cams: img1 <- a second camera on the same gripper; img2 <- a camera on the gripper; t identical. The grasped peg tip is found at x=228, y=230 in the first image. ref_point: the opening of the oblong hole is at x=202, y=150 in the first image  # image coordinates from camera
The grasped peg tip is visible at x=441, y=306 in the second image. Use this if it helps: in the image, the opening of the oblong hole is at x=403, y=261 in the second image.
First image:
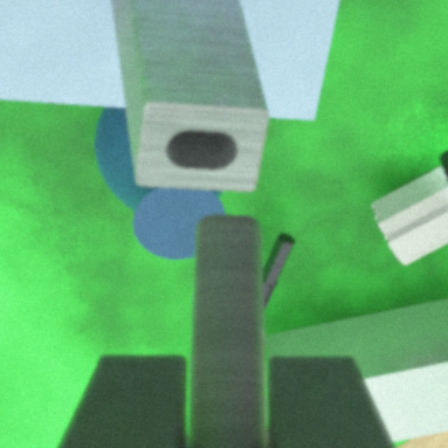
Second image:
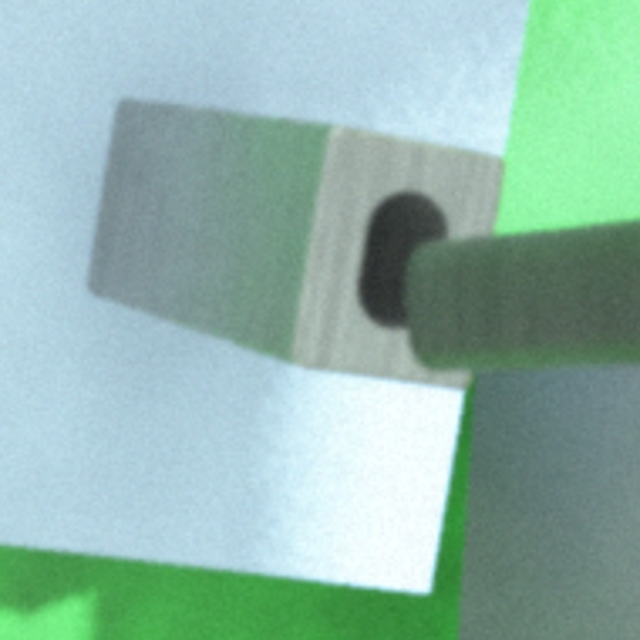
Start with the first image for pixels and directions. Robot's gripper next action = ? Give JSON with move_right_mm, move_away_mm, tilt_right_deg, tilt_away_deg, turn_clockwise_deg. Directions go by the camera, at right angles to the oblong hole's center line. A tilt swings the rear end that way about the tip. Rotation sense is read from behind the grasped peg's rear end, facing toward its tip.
{"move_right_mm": -1.2, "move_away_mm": -2.5, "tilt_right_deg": 6, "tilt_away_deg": 6, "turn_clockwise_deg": 8}
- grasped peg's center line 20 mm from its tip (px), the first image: x=227, y=333
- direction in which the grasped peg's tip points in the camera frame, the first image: [-0.01, -0.63, 0.77]
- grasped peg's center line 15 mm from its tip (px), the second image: x=569, y=297
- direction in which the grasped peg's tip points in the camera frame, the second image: [-0.54, 0.00, 0.84]
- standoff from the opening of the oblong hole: 12.7 mm
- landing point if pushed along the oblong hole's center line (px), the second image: x=365, y=286
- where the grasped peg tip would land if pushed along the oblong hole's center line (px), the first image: x=215, y=166

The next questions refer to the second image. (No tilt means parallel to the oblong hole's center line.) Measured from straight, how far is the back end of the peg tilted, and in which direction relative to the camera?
4°, away from the camera

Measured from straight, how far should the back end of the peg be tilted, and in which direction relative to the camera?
4°, toward the camera
